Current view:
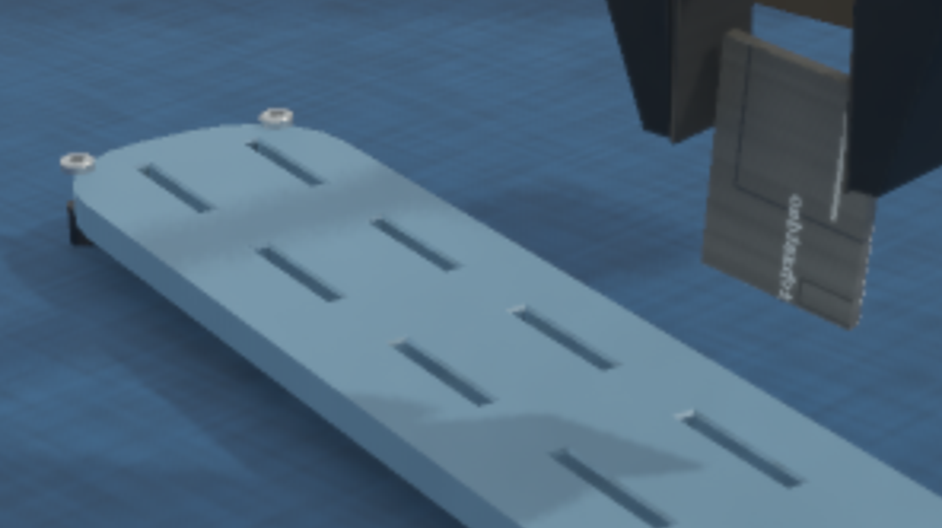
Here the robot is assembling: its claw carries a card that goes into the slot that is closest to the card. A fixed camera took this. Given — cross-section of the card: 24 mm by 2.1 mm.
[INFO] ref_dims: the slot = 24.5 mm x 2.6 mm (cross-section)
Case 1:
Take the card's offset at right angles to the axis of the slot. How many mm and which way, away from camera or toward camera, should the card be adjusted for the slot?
2.9 mm toward the camera.
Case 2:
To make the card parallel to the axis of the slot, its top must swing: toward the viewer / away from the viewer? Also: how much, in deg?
7° away
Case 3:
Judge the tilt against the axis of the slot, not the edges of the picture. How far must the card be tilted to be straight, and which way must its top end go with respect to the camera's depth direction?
7 degrees, top end away from the camera
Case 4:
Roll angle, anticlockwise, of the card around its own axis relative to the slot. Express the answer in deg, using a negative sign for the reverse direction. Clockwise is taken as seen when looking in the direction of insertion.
+16
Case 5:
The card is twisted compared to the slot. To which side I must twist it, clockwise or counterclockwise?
Clockwise
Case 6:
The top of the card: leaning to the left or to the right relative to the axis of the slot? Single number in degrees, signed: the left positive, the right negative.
-3
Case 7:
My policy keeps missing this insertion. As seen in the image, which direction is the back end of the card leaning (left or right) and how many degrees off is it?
Right, 3 degrees
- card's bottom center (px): (778, 294)
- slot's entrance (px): (739, 447)
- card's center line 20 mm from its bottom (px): (796, 152)
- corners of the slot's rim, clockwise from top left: (677, 416), (693, 411), (804, 480), (788, 486)
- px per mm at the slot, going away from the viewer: 3.4
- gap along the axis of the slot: 20.6 mm
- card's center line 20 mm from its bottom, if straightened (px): (787, 143)
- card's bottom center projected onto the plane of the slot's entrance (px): (769, 439)
